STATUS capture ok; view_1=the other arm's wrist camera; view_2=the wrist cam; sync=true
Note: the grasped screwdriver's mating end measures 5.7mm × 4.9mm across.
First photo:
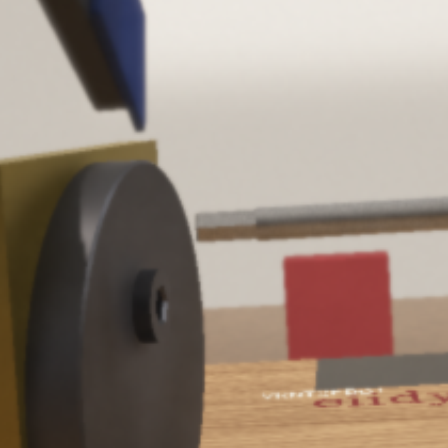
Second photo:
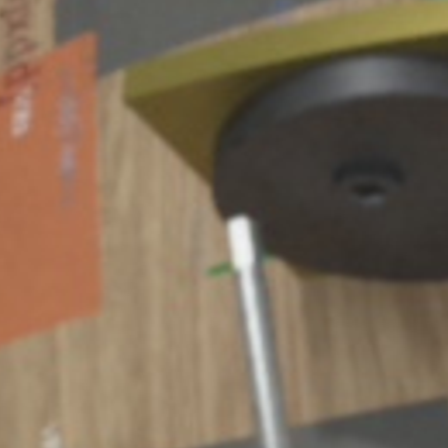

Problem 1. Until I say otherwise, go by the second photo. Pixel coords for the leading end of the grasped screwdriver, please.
(241, 225)
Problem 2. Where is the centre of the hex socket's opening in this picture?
(368, 193)
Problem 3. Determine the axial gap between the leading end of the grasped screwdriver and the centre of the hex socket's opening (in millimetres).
12.3
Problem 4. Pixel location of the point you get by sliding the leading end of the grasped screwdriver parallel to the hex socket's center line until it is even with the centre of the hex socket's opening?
(243, 167)
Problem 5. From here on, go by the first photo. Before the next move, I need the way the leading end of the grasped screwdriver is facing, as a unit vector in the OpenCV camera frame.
[-1.00, 0.06, -0.04]
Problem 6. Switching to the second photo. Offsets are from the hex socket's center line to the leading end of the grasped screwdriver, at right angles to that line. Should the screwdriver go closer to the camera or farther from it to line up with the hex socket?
Farther
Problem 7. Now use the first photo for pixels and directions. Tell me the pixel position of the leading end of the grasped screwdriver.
(196, 227)
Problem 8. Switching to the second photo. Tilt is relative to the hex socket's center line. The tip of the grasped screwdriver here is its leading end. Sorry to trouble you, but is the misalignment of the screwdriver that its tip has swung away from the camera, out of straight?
Yes
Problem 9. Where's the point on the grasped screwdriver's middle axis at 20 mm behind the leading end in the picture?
(256, 322)
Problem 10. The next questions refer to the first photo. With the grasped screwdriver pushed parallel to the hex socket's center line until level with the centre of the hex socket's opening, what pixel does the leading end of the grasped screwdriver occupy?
(125, 230)
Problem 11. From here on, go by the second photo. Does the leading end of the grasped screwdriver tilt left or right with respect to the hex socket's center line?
left
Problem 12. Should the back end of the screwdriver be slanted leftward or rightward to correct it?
It should be slanted leftward.
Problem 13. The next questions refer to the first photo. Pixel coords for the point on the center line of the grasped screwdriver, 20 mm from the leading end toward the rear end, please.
(316, 220)
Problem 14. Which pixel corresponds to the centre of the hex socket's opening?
(161, 305)
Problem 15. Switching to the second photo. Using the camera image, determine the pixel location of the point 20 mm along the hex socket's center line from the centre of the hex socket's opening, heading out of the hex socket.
(369, 285)
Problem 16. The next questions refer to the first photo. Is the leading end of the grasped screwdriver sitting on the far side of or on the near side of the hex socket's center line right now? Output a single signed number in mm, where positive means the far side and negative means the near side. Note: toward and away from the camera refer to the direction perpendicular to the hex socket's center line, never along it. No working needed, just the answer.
-20.4
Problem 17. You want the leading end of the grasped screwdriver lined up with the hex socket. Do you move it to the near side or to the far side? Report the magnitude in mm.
20.4 mm to the far side
